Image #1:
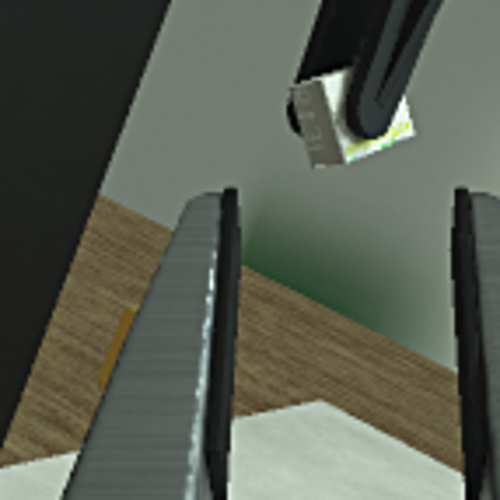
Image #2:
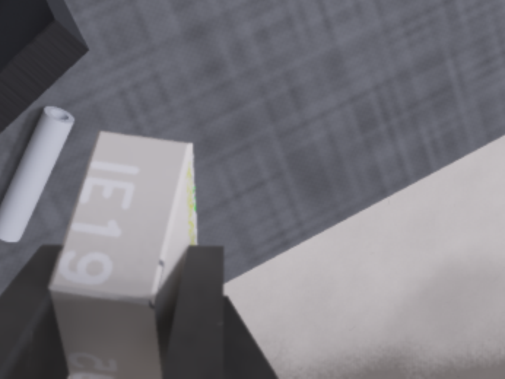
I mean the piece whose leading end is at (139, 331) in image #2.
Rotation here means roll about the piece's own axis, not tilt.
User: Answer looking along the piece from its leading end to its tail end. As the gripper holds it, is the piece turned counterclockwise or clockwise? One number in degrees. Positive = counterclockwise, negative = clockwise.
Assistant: 9

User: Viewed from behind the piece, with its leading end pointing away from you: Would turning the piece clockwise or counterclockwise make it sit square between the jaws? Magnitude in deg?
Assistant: 9° counterclockwise
